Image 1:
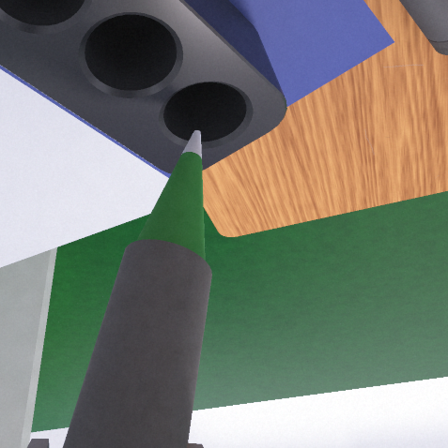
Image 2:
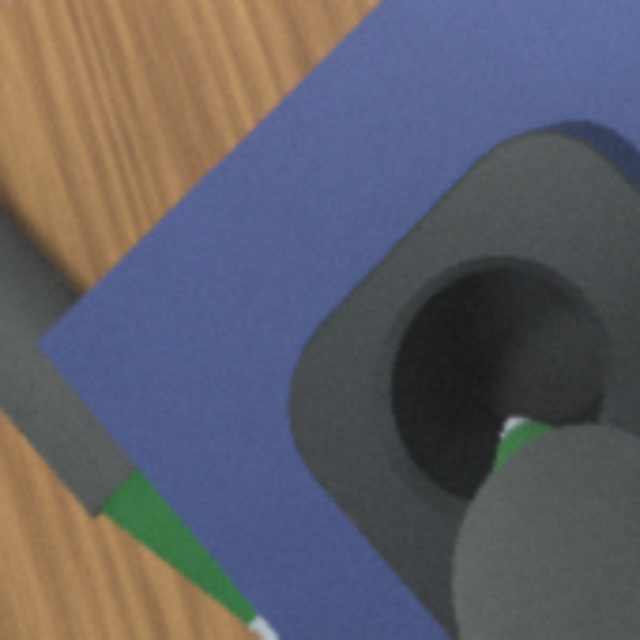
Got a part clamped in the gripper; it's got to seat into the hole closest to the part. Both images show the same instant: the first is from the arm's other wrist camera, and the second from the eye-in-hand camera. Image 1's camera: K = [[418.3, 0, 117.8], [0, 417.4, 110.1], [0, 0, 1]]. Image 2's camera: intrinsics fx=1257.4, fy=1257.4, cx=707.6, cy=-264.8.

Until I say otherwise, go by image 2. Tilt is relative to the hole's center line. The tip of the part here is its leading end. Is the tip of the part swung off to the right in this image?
No.
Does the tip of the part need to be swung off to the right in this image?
Yes.
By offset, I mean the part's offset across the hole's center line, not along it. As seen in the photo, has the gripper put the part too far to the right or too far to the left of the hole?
It has put it too far to the right.
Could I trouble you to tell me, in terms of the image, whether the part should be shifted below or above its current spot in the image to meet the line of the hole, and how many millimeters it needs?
Above, 2 mm
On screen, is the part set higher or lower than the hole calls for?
lower
